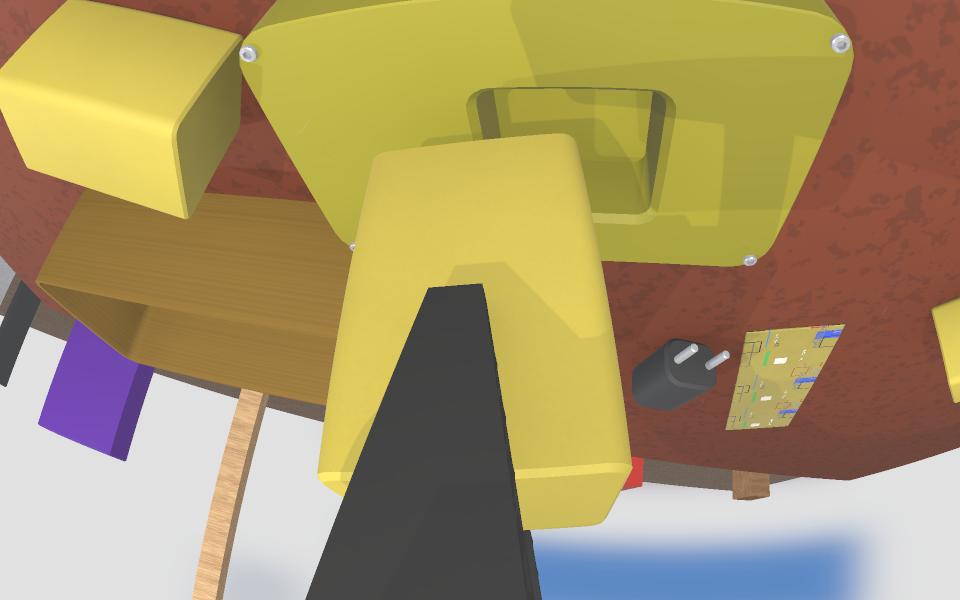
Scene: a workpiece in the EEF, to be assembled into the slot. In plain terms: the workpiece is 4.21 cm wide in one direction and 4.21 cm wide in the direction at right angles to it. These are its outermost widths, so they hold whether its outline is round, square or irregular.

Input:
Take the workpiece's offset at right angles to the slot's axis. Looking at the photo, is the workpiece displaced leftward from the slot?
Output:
Yes
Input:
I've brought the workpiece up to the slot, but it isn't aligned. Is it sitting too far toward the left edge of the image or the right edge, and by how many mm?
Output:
The left edge, 19.5 mm
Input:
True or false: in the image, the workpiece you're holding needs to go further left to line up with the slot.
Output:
False
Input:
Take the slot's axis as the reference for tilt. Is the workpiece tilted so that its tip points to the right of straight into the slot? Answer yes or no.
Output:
no
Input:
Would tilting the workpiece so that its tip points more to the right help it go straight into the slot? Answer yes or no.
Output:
yes
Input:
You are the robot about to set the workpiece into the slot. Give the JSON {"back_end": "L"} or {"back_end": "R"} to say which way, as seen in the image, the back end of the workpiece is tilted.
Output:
{"back_end": "R"}
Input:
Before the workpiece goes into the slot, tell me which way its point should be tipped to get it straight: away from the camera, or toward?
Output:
Toward
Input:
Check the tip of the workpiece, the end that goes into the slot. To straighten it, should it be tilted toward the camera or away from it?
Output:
Toward the camera
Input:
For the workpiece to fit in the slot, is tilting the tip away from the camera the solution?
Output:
No
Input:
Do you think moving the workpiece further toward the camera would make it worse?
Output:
No
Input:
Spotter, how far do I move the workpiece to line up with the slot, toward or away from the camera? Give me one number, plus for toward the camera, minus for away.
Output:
+1.3 mm
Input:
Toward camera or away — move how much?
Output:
1.3 mm toward the camera.
